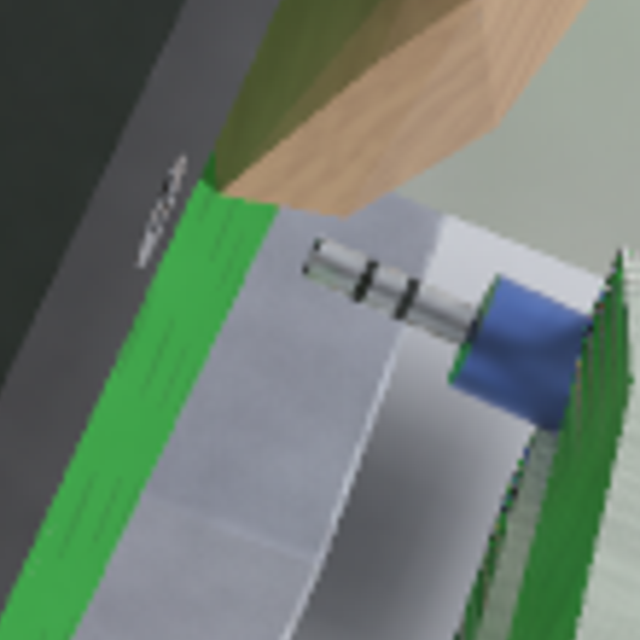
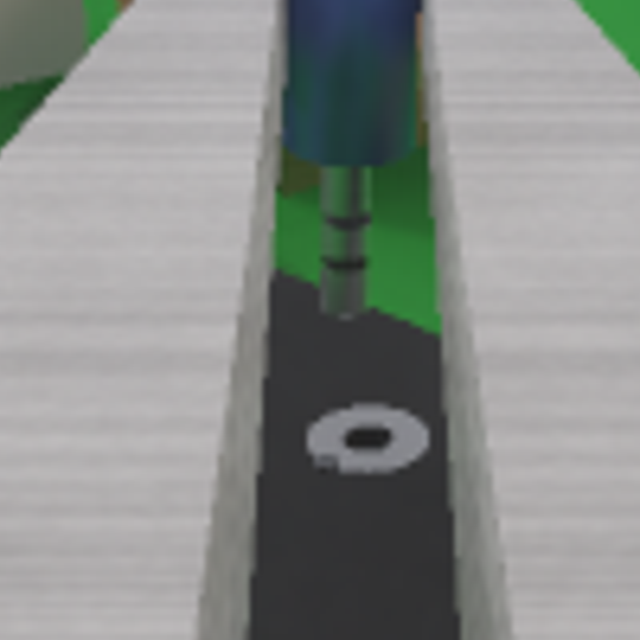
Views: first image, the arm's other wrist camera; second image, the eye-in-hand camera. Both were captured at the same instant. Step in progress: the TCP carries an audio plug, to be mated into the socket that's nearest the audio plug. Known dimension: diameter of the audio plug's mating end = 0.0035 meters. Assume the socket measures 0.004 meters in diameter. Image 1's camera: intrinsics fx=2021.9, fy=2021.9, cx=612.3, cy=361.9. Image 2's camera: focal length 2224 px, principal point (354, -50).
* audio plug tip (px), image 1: (308, 254)
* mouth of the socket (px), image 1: (161, 211)
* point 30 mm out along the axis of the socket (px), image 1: (521, 355)
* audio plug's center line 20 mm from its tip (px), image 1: (542, 361)
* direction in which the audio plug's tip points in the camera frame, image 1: [-0.90, -0.41, -0.17]
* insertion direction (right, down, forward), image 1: [-0.92, -0.37, -0.13]
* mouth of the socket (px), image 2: (368, 438)
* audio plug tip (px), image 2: (343, 312)
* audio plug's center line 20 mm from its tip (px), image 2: (351, 65)
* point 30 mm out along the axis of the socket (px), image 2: (357, 82)
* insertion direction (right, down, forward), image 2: [0.03, 0.95, 0.33]
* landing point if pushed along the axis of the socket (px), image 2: (347, 447)
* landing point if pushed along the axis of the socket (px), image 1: (164, 196)

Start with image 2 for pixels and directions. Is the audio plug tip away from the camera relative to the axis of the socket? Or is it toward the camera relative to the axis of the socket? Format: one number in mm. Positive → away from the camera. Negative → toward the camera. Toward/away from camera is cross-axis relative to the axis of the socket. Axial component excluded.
-1.2

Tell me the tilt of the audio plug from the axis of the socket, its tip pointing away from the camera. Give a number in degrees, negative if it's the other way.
-1.2

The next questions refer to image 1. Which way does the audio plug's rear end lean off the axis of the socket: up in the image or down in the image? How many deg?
down, 2.7°

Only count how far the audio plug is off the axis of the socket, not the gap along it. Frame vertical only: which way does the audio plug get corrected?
Toward the bottom
